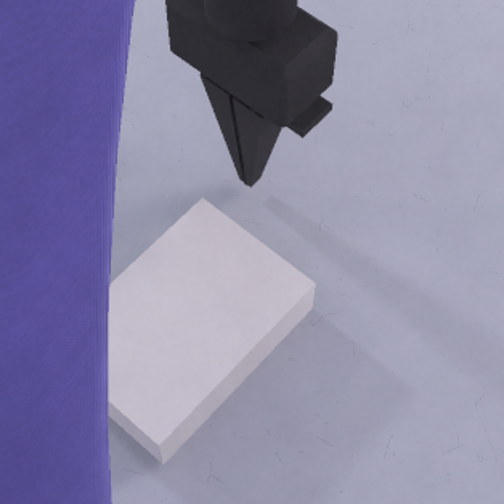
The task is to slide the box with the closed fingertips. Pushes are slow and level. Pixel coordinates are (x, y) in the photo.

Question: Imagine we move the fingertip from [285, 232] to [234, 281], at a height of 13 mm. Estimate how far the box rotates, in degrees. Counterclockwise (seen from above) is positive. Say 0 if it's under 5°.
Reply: 0
